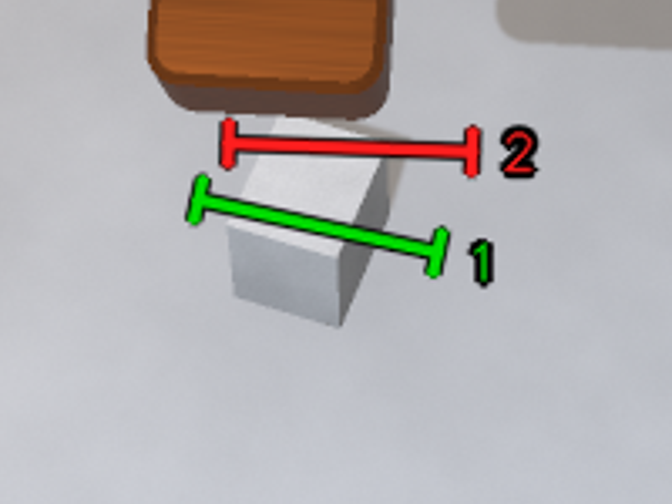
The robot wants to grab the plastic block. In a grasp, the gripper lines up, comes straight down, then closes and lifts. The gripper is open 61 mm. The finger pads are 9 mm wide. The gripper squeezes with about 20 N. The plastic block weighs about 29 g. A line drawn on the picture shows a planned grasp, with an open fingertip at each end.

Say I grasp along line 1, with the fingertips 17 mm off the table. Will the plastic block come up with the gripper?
Yes
